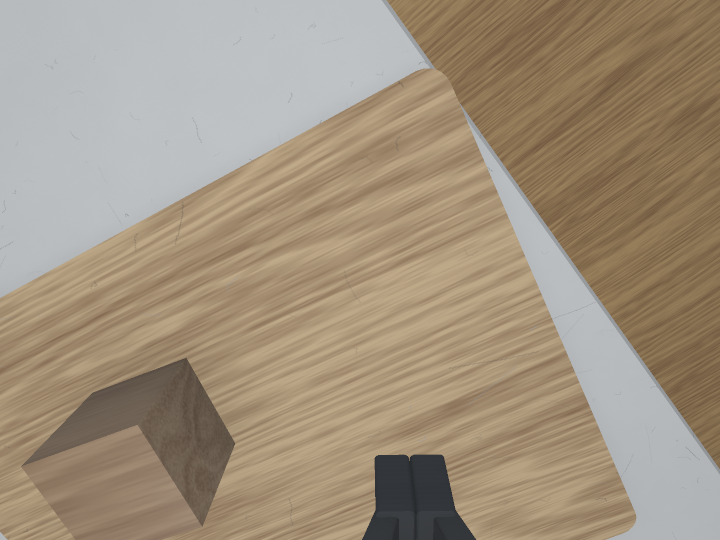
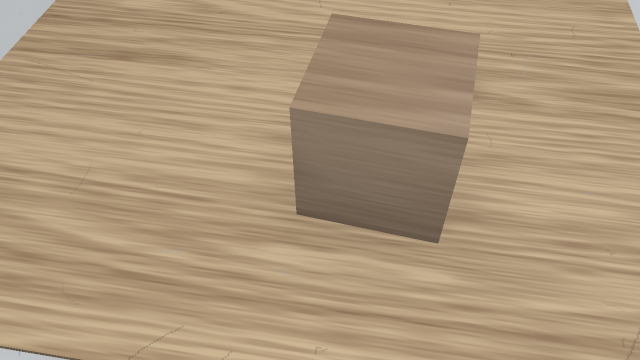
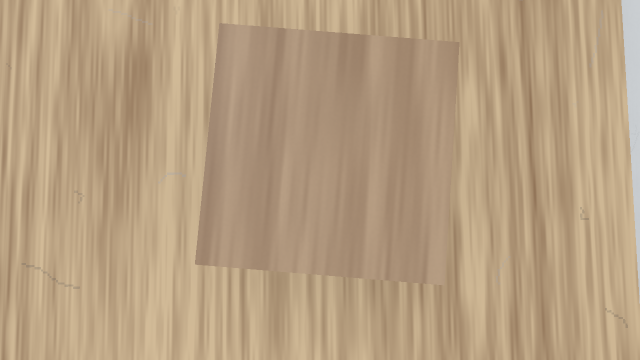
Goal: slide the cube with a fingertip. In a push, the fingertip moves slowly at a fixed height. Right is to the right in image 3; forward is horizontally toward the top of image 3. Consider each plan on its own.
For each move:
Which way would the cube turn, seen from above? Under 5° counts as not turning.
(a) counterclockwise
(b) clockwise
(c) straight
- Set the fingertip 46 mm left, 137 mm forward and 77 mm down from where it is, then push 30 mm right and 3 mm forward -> c
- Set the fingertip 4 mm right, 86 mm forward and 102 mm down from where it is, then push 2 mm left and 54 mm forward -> c
